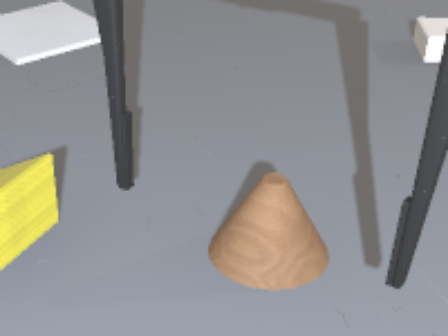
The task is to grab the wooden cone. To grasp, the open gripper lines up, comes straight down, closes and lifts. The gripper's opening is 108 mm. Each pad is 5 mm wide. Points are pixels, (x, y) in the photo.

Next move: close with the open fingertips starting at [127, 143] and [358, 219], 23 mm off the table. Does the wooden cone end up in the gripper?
No
